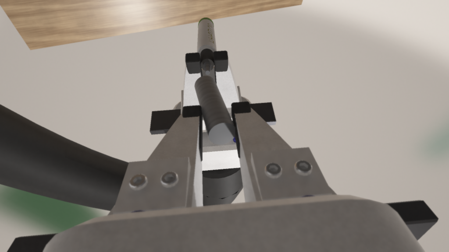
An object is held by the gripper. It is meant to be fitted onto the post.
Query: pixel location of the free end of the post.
(207, 72)
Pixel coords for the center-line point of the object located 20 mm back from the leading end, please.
(212, 105)
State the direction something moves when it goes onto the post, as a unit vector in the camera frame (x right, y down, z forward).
[-0.08, -0.63, 0.77]
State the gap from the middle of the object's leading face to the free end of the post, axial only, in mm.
9.7 mm
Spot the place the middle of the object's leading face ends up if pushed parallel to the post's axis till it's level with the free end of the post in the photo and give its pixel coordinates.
(205, 77)
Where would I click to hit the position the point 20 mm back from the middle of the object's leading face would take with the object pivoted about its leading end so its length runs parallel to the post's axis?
(205, 105)
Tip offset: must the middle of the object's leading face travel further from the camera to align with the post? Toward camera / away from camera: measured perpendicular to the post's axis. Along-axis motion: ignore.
no
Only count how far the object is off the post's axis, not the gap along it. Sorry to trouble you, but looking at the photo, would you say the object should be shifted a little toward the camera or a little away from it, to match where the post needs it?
toward
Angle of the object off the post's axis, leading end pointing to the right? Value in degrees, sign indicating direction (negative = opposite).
-9
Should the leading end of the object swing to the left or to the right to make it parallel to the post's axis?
right
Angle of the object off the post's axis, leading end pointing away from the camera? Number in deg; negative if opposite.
0
